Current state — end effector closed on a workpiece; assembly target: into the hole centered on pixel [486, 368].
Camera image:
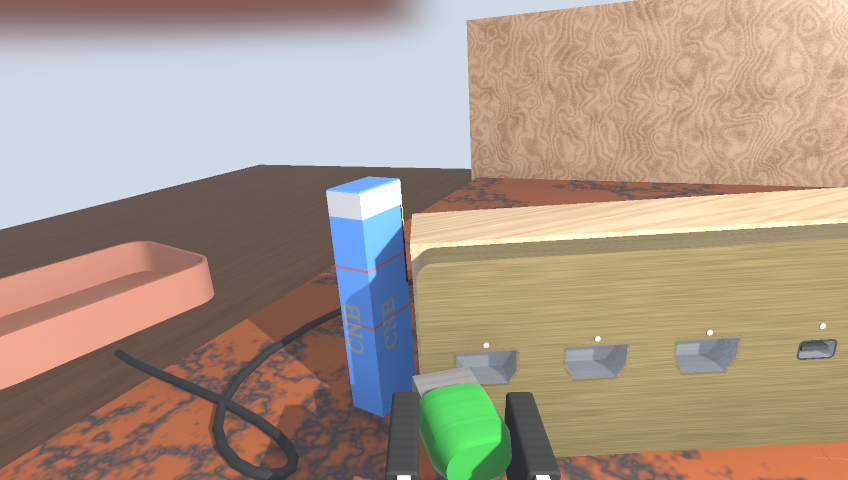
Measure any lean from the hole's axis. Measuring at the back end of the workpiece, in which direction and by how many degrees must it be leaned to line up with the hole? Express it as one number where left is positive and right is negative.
+16°
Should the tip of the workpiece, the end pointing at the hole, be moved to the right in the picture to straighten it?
Yes
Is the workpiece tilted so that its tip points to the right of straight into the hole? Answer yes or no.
no
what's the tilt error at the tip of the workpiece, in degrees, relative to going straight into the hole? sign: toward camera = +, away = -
+6°
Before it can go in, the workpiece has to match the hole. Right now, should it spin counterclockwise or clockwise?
counterclockwise
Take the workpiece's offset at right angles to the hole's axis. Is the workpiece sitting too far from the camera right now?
Yes
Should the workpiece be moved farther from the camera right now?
No
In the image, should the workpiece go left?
No
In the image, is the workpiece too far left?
Yes
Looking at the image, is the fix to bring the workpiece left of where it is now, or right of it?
The fix is to bring it right.
